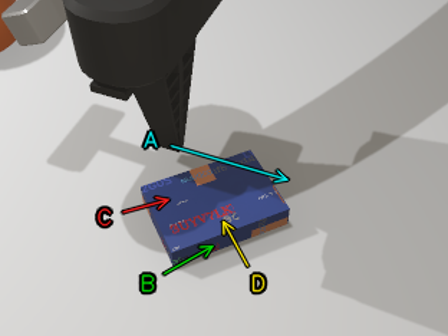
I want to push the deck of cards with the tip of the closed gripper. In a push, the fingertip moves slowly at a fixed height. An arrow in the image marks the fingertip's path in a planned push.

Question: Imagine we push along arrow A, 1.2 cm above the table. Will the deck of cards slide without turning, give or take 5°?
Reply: No
